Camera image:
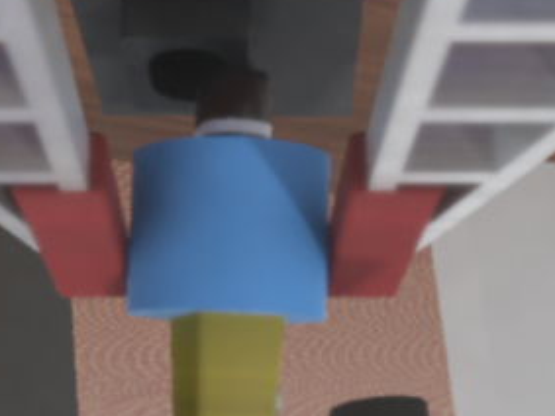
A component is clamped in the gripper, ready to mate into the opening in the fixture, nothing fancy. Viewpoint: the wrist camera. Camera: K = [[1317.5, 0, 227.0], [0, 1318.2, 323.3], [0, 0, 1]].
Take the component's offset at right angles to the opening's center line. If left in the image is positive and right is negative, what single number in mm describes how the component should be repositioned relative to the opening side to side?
+6 mm

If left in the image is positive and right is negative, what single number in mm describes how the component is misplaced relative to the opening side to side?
-6 mm

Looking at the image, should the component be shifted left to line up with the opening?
Yes

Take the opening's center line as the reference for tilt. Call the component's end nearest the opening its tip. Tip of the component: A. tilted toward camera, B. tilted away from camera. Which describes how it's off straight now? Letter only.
A

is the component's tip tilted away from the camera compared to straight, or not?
no

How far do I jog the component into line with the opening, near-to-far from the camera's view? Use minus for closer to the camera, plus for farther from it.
+3 mm

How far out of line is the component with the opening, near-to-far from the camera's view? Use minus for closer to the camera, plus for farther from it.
-3 mm
